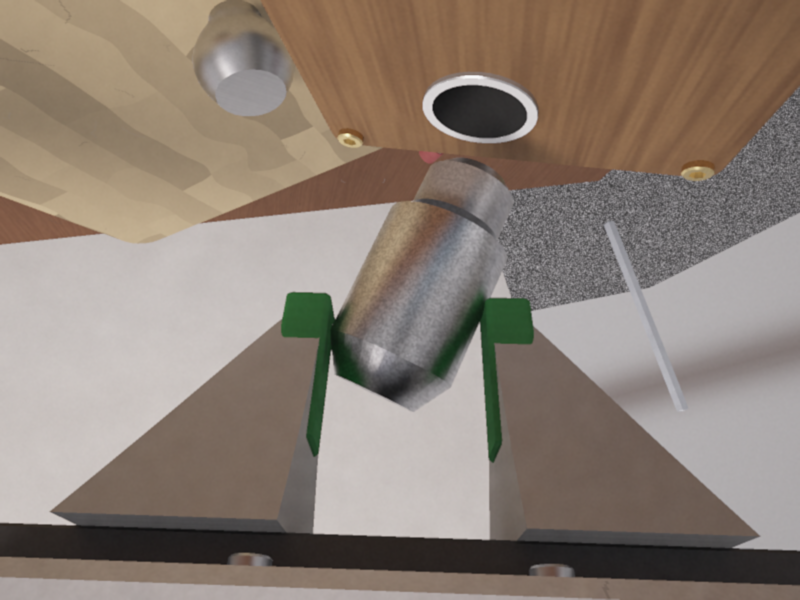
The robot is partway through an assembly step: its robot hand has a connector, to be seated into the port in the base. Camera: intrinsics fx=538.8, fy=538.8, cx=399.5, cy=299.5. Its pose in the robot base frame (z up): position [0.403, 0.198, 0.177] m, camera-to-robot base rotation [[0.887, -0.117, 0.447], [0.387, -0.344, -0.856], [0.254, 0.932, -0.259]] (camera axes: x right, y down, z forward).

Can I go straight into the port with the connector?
No. Tilt the connector's tail end 14.2° to the right, pivoting on its leading end. Move the connector 1.5 mm to the left and 4.4 mm toward the viewer. Then push it straight in.

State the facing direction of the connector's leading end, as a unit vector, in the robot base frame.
[0.57, 0.30, -0.77]

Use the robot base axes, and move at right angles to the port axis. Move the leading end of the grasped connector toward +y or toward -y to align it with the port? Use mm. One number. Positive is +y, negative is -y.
3.3

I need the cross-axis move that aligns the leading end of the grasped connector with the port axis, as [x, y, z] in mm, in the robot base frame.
[-3.3, 3.3, -0.4]

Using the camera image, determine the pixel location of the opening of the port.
(479, 113)

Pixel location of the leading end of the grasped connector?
(475, 176)

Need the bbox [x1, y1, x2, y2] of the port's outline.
[431, 84, 527, 138]

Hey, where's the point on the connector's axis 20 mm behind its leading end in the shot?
(435, 262)

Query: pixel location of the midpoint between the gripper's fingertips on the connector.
(407, 308)

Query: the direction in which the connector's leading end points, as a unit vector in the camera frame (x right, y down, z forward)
[0.42, -0.89, 0.19]

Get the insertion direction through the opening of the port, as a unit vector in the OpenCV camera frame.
[0.19, -0.96, 0.19]

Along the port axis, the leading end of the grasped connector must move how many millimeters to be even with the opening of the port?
11.3 mm

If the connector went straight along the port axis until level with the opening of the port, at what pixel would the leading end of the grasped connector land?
(484, 126)

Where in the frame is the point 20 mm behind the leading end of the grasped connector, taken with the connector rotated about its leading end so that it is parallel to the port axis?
(459, 270)
